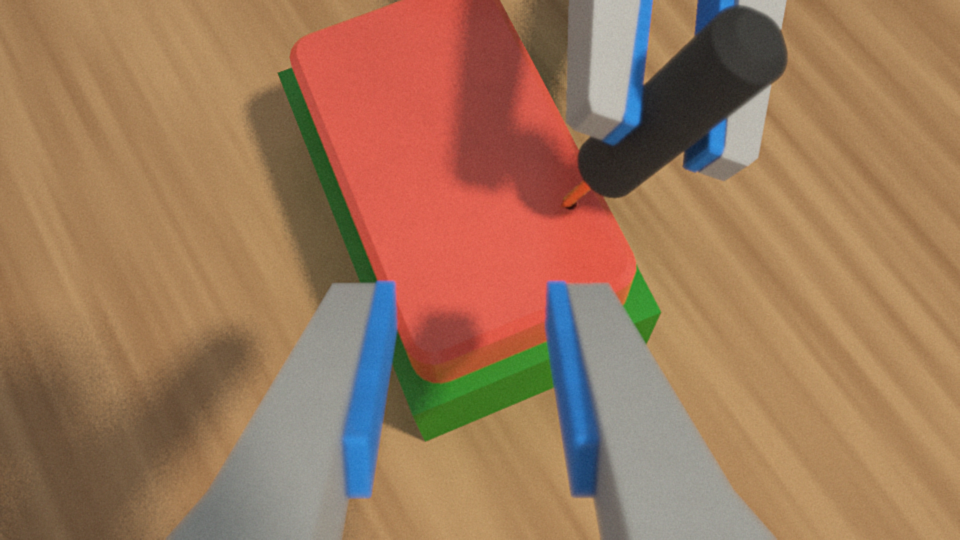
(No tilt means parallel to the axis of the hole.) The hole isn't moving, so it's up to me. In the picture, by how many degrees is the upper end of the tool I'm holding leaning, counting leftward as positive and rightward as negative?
-22.0°
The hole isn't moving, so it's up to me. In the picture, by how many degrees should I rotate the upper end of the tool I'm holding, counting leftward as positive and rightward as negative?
22.0°
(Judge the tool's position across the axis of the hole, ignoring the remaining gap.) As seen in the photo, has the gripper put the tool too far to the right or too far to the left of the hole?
It has put it too far to the left.
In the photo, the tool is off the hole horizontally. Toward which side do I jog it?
The right side
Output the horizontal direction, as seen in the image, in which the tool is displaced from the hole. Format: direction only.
left
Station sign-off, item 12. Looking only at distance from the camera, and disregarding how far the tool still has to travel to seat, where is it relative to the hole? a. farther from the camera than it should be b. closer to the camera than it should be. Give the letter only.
b
